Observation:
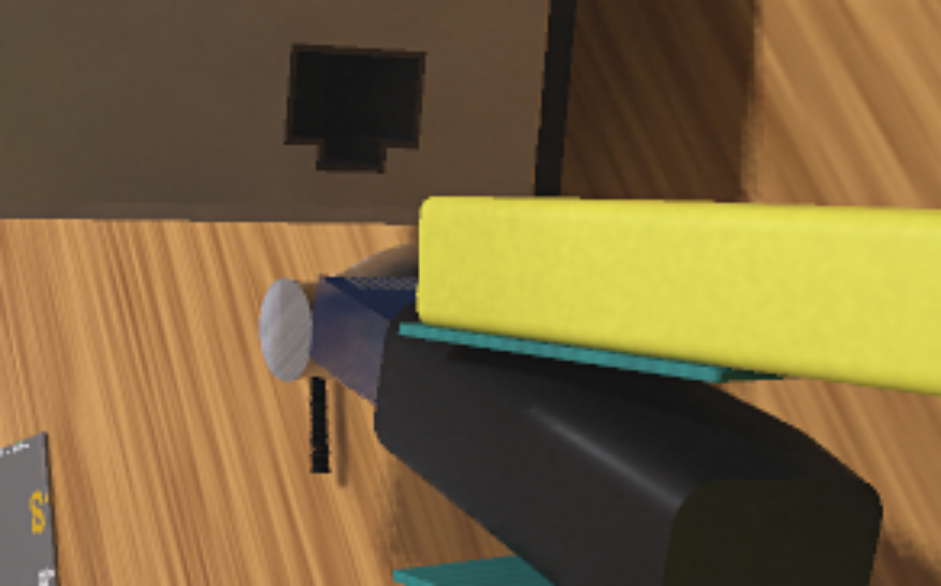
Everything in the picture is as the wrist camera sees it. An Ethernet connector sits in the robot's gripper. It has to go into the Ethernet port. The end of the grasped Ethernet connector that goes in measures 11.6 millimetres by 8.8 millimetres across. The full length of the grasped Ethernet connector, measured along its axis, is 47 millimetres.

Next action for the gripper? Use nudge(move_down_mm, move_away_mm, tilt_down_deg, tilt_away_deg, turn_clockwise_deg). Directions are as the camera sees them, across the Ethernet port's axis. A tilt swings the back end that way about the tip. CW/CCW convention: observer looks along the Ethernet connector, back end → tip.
nudge(-17.5, 0.4, -7, 6, 0)
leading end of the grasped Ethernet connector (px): [377, 316]
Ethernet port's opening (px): [356, 97]
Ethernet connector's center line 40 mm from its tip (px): [688, 515]
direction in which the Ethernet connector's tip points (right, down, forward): [-0.26, -0.20, 0.94]
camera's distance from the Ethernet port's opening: 14.1 cm
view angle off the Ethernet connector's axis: 31°
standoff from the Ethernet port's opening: 10.5 mm
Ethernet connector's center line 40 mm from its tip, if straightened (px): [764, 440]
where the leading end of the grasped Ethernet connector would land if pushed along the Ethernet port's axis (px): [310, 294]
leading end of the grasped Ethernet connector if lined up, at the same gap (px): [427, 104]
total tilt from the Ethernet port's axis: 9°
